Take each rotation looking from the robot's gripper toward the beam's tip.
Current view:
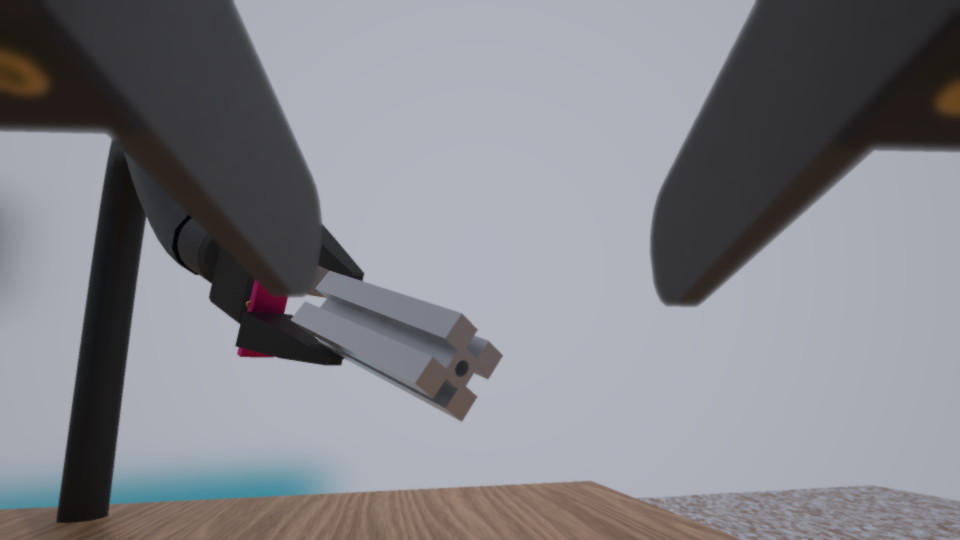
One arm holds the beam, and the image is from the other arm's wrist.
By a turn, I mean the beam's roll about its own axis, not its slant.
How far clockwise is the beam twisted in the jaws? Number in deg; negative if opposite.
-30
